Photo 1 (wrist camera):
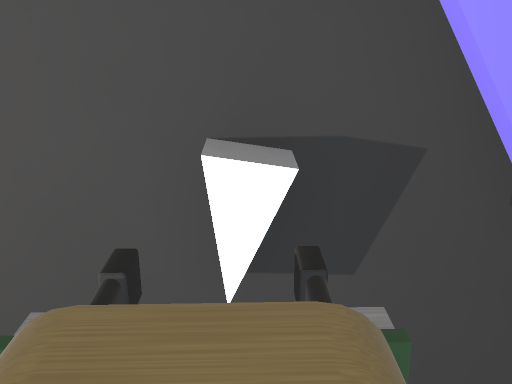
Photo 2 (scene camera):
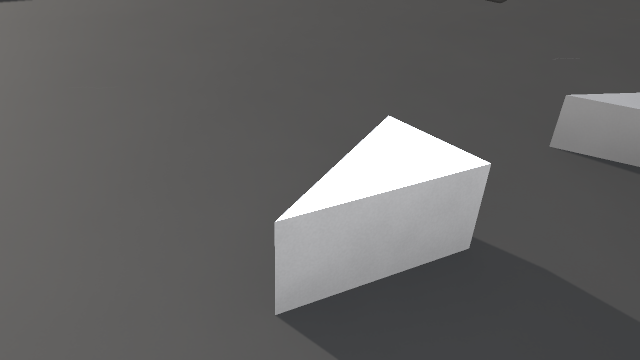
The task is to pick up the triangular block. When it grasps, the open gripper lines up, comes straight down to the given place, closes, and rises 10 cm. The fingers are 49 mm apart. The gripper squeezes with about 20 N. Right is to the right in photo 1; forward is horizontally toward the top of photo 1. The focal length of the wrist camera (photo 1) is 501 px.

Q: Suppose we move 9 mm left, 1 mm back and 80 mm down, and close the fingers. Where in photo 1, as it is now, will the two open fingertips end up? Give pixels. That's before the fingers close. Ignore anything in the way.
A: (155, 196) and (259, 195)

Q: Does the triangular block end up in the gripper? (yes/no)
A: no
